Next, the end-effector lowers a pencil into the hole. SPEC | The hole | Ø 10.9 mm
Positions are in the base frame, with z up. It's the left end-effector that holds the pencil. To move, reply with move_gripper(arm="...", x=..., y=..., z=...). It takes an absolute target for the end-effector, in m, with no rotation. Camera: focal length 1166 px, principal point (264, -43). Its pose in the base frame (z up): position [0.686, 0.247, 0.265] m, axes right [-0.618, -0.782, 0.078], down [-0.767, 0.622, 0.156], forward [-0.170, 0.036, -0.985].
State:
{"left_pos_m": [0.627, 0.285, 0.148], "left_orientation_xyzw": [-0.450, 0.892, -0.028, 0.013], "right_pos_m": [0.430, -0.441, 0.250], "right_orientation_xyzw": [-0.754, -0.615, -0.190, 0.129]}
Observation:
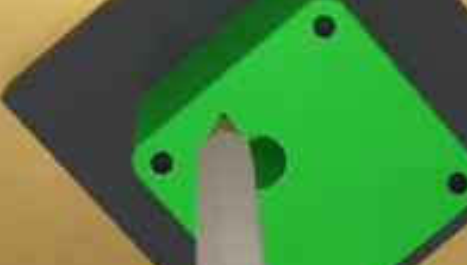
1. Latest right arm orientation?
[-0.754, -0.615, -0.190, 0.129]

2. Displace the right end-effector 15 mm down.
move_gripper(arm="right", x=0.430, y=-0.441, z=0.235)

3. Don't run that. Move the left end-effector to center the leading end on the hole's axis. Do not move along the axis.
move_gripper(arm="left", x=0.615, y=0.286, z=0.148)
